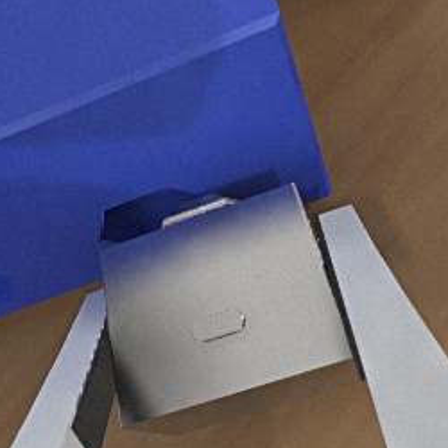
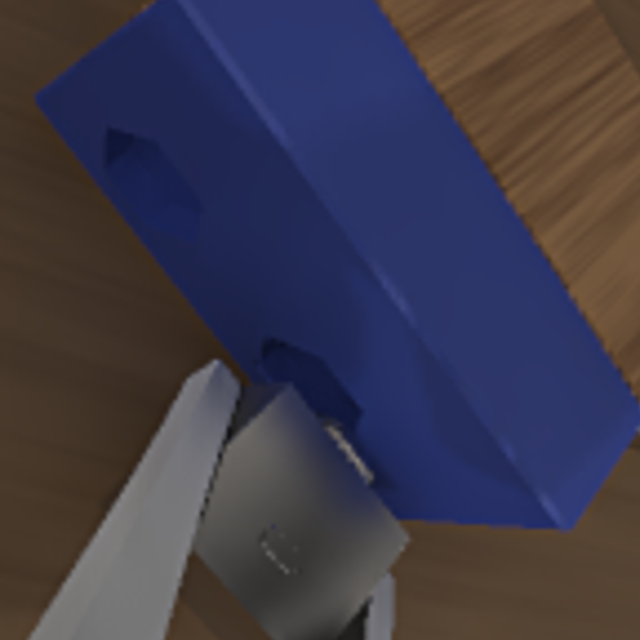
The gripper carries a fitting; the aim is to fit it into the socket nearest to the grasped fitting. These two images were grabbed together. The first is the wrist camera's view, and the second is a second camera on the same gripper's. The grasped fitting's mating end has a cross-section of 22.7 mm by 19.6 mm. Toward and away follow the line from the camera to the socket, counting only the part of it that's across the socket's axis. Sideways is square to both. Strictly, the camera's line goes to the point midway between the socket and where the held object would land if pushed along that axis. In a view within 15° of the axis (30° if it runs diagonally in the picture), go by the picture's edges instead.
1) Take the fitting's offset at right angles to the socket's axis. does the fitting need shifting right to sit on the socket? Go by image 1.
no
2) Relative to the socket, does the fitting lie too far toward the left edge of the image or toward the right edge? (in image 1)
It lies too far toward the right edge.
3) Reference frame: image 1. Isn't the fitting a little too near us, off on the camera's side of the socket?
Yes
